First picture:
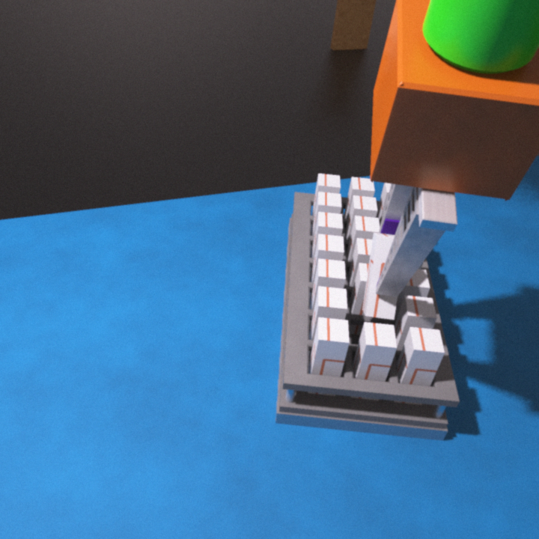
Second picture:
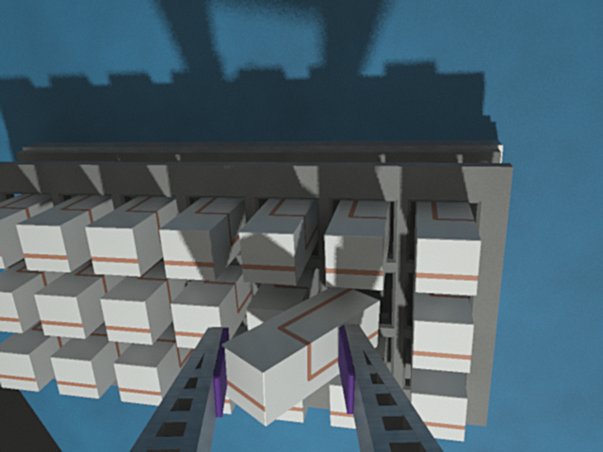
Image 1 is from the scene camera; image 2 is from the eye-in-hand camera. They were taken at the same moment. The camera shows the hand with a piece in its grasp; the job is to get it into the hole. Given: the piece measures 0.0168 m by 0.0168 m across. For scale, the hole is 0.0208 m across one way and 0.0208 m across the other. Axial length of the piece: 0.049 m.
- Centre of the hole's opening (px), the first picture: (367, 332)
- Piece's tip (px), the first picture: (377, 314)
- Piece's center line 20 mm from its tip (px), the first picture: (382, 282)
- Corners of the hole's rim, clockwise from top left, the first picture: (350, 318), (382, 321), (386, 346), (351, 343)
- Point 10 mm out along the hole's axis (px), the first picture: (371, 321)
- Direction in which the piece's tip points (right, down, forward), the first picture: [-0.12, 0.98, 0.15]
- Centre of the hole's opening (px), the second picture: (362, 298)
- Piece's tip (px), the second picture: (357, 313)
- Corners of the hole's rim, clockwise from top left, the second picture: (333, 271), (392, 274), (391, 326), (334, 322)
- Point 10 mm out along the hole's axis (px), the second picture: (360, 312)
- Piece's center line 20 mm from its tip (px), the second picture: (316, 339)
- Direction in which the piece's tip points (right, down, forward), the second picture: [0.70, -0.26, 0.67]
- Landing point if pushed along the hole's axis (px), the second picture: (362, 291)
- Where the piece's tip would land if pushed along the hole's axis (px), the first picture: (372, 332)
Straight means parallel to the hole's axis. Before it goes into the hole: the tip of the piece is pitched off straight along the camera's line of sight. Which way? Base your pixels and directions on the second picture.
Toward the lens
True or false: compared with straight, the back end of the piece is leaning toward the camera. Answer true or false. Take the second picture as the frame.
false
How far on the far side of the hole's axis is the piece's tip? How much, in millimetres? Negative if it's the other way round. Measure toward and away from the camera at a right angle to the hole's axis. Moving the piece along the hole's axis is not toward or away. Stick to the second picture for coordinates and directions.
-2.8
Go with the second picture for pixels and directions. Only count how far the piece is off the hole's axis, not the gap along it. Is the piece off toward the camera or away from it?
toward
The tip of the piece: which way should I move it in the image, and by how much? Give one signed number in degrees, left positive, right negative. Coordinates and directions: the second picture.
32°
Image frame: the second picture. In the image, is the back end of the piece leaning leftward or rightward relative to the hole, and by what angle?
Leftward, 32°
